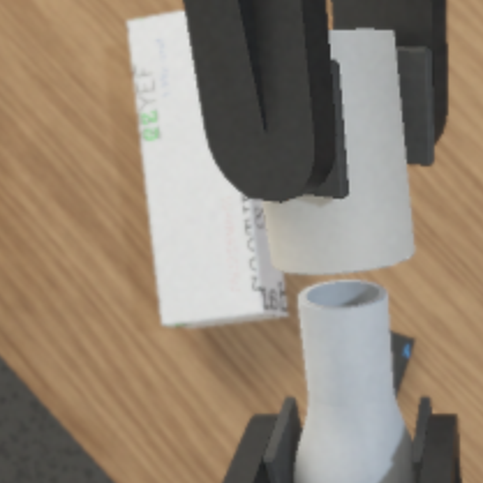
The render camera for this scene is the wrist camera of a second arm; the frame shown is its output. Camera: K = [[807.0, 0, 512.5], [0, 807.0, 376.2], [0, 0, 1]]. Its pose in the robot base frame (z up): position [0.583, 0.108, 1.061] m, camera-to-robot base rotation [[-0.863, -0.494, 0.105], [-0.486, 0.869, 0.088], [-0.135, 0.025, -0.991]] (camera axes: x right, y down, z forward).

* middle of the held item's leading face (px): (344, 258)
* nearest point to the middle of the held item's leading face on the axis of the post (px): (339, 252)
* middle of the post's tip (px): (342, 293)

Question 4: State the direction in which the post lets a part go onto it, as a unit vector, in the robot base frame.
[-0.39, 0.83, -0.41]

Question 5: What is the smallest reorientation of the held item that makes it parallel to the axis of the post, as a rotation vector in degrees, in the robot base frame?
[-3, -4, -4]
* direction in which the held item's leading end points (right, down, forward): [0.05, 0.93, 0.35]
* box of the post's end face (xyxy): [297, 279, 387, 309]

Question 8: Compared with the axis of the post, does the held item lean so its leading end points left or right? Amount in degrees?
2° right

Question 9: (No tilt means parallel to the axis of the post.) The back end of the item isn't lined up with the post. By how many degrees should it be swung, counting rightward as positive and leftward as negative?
+2°
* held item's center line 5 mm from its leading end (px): (340, 222)

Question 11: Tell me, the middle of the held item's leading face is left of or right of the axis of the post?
right

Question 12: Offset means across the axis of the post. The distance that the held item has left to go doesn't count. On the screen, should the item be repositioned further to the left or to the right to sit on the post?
It should be repositioned further to the left.

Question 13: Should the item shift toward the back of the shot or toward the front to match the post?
Toward the back
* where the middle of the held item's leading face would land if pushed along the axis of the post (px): (348, 300)

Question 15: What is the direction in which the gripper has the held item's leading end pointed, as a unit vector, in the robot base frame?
[-0.47, 0.82, -0.33]
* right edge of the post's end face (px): (387, 290)
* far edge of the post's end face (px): (341, 279)

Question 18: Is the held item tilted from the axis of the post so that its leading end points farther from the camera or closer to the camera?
closer
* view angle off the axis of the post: 70°
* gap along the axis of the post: 6.3 mm
